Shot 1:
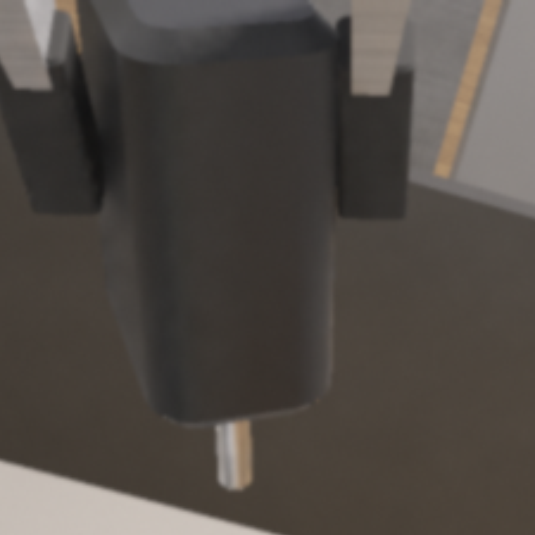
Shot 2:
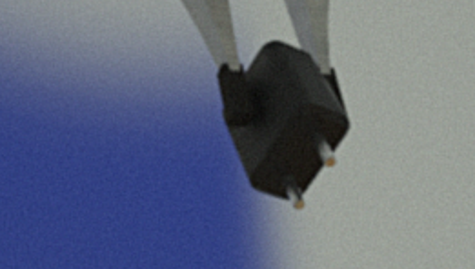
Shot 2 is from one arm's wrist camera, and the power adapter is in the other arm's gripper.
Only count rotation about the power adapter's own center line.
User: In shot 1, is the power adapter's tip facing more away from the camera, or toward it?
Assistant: Away
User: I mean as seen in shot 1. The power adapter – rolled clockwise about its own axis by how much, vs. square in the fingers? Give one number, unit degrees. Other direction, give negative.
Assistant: -18.9
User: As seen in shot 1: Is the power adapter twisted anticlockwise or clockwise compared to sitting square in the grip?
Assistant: Anticlockwise
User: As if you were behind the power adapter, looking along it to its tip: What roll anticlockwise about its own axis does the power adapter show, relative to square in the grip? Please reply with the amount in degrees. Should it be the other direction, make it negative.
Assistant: 18.9
